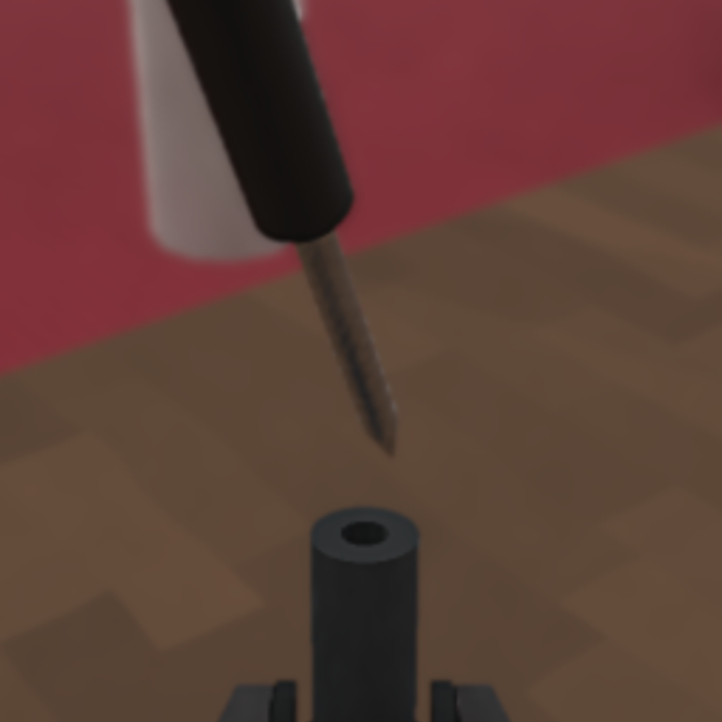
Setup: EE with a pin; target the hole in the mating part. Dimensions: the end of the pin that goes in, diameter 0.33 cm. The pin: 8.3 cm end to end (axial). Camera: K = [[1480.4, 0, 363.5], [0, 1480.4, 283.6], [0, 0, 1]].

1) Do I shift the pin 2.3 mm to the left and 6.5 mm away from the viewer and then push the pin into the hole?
Not yet. That move goes the wrong way. Swing the pin's rear end 12° to the right and 27° away from the viewer, pivoting on its tip. Move the pin 2.3 mm to the left and 6.5 mm toward the viewer. Then push it straight in.
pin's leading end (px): [392, 455]
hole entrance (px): [364, 533]
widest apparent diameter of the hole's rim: 48 px
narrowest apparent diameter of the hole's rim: 24 px
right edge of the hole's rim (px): [388, 533]
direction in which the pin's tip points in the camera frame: [0.22, 0.66, 0.72]
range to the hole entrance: 12.4 cm
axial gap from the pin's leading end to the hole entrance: 3.9 mm
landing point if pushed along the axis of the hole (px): [391, 495]
